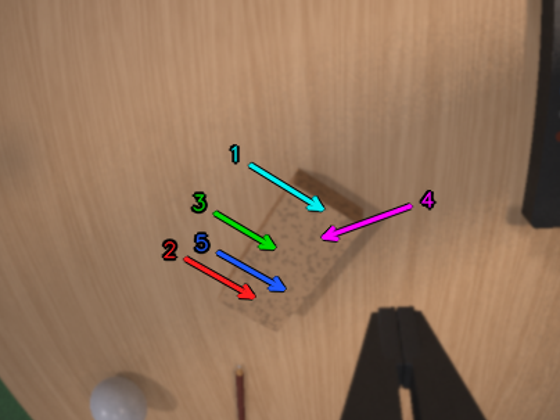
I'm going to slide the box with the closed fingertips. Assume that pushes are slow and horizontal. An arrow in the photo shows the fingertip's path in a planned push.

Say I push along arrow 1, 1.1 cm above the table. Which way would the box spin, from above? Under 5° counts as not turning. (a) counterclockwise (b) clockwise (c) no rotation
b

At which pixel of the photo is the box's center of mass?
(286, 257)

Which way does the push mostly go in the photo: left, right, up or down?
right
